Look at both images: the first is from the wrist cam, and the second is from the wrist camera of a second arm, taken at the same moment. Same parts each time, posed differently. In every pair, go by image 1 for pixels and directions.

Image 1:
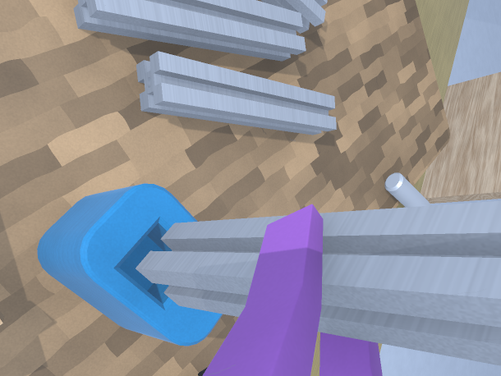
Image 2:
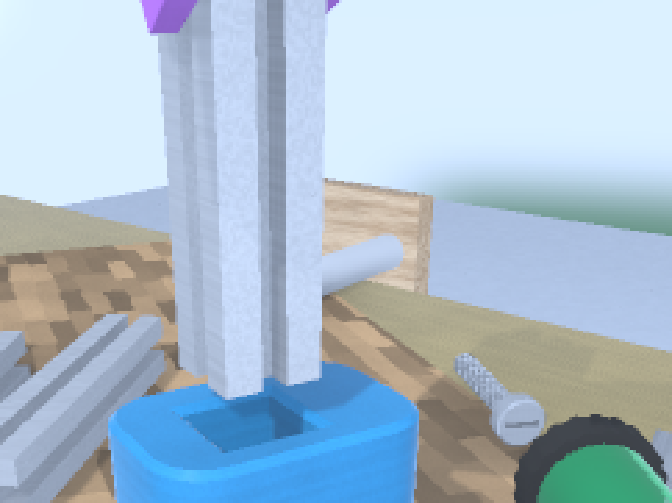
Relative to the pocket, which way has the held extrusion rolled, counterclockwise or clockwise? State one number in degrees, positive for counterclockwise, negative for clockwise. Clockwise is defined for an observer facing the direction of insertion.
0
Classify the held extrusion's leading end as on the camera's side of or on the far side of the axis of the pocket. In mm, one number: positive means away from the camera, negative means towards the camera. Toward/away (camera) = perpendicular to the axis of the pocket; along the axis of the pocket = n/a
0.0
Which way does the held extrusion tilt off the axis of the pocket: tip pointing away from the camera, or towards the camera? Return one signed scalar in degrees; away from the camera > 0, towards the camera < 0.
0

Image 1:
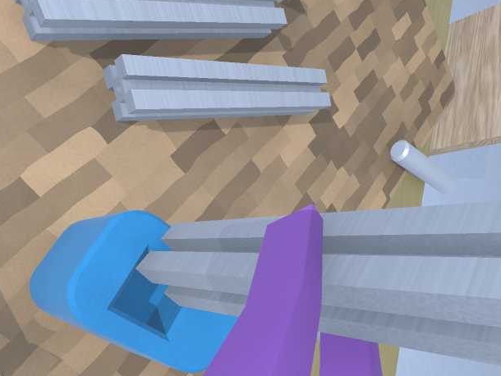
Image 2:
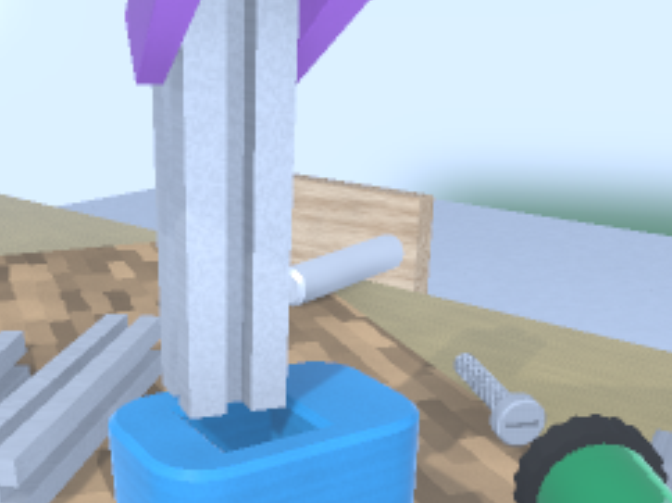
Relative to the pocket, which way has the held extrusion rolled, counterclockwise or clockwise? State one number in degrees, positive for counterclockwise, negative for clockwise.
-8
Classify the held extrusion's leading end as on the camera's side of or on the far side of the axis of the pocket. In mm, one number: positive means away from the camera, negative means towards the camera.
+4.6
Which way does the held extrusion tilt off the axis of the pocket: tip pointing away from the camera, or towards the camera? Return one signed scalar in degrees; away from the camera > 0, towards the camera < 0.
-2
